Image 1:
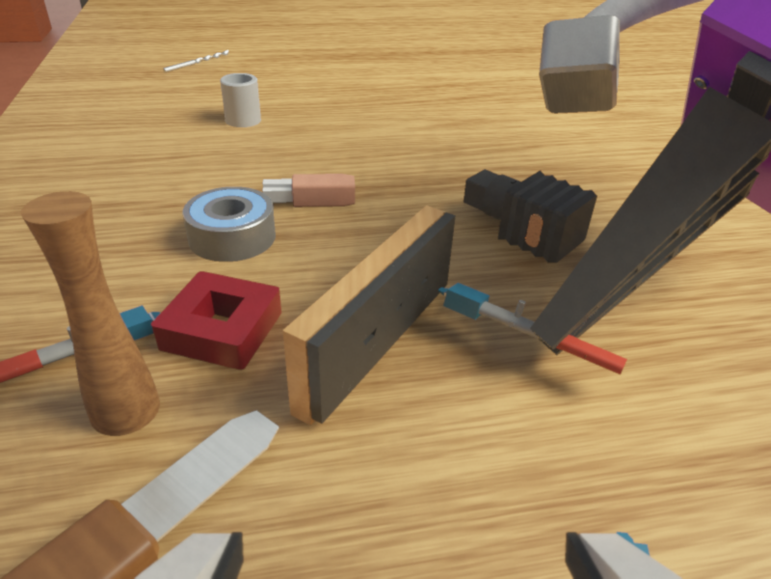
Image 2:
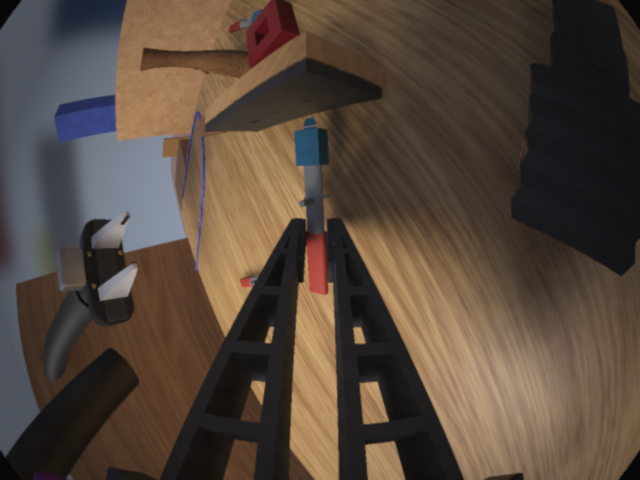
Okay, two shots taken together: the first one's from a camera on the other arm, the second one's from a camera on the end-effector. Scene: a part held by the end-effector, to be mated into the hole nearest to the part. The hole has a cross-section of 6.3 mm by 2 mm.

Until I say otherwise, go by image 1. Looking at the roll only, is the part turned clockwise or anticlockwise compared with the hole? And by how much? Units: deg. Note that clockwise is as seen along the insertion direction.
clockwise, 16.6 deg
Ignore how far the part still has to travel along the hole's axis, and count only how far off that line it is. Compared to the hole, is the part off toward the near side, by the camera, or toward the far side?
Toward the far side, 2 mm.
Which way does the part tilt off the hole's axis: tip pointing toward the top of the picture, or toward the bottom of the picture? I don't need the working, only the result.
up
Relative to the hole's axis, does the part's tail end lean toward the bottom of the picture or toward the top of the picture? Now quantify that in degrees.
down, 1.6 deg
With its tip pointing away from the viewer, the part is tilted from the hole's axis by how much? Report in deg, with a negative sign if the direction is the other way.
-1.2
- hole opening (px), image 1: [424, 280]
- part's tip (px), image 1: [439, 289]
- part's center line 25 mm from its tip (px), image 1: [498, 314]
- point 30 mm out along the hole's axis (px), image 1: [495, 307]
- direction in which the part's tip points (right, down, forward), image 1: [-0.85, -0.37, 0.38]
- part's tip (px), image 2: [310, 117]
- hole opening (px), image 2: [304, 101]
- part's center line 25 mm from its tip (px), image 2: [313, 182]
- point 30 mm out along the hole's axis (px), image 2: [306, 178]
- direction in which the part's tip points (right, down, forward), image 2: [-0.04, -0.95, -0.32]
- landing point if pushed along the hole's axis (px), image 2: [309, 102]
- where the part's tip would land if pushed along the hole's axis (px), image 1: [425, 283]
